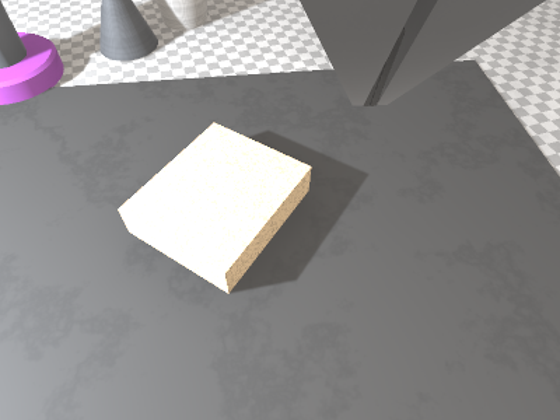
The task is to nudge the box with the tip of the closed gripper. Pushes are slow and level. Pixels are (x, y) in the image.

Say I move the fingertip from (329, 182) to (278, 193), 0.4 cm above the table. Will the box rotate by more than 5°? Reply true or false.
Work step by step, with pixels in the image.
In the image, it goes mostly left.
The center of mass is at (220, 199). Projected to the push's height, it's at (221, 206).
The push's line passes through the center of mass.
Pushing left, through the center of mass, slides it with almost no turn.
Answer: false
